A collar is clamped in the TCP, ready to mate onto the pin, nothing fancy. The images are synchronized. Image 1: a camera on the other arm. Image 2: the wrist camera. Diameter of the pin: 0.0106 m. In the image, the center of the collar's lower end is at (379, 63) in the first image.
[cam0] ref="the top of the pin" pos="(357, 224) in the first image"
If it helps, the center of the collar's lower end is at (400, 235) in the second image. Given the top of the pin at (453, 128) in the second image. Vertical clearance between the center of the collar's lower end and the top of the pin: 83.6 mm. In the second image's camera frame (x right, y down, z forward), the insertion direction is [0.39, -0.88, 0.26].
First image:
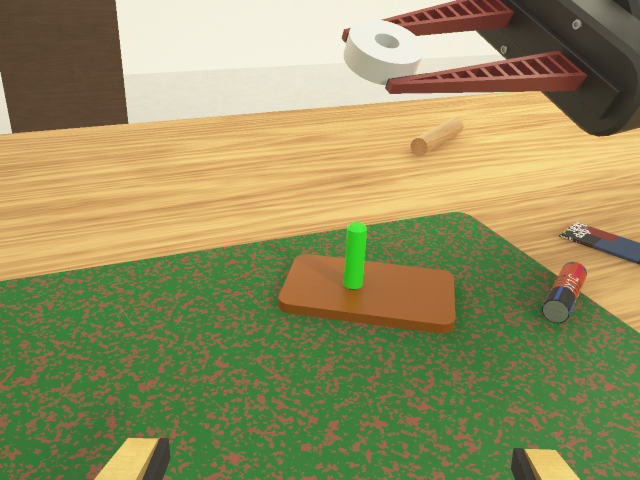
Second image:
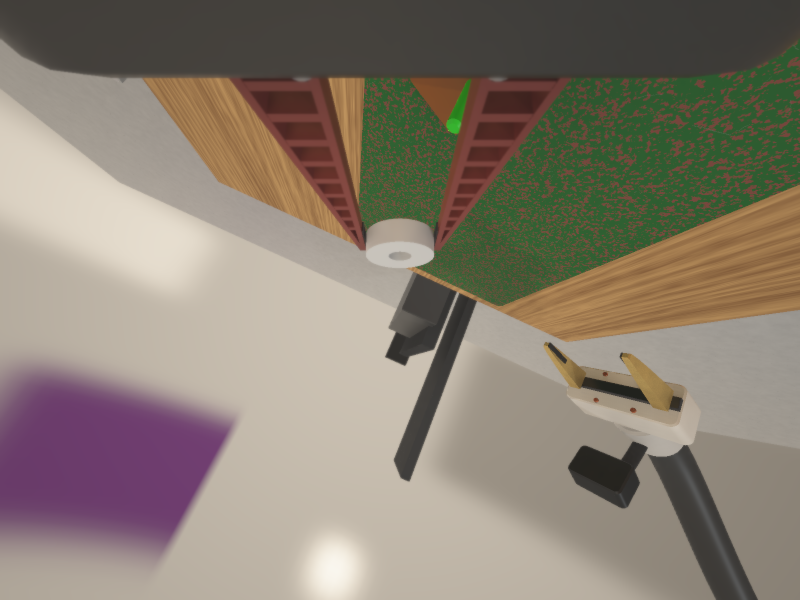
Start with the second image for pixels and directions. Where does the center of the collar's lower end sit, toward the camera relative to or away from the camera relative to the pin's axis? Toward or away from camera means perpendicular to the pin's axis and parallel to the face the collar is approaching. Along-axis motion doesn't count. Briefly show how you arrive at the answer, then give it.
The second image: leading end at (400, 235), pin at (453, 128)
The first image: leading end at (379, 63), pin at (357, 224)
Let g be the gap along the axis, d the offset away from the second image's camera, and s the offset to the right in the second image
s ≈ -1.3 mm
In the second image it looks 54.7 mm out along the axis: 0.7 g + 0.71 d = 54.7
In the first image it looks 76.8 mm out along the axis: 0.9 g - 0.19 d - 0.39 s = 76.8
Solving: g = 83.6 mm, d = -5.4 mm
Answer: Toward

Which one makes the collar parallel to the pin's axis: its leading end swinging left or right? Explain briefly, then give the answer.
Leading end at (400, 235)
10 mm back along its center line: (400, 252)
If it were straight, that would be at (392, 250)
The difference has a component of 7.6 px right
At about 1.92 px/mm, that's 7.6 / 1.92 = 4.0 mm
Its tail end leans asin(4.0 / 10) = 24° that way, so its leading end points left
Answer: Right
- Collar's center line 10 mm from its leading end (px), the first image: (385, 44)
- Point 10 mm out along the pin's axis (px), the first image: (358, 207)
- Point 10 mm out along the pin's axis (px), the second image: (447, 140)
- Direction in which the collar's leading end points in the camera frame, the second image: [0.00, -0.97, 0.25]
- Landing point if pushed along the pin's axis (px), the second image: (454, 120)
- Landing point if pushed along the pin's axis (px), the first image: (366, 222)
